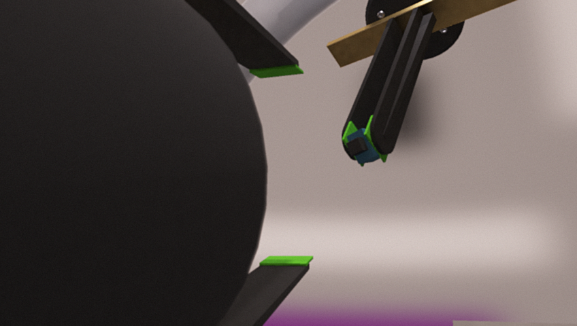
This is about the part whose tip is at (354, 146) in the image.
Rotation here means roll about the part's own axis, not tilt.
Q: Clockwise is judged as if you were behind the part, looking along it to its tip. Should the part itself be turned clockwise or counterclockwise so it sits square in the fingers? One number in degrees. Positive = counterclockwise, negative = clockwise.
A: 14.3
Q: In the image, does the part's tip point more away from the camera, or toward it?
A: toward
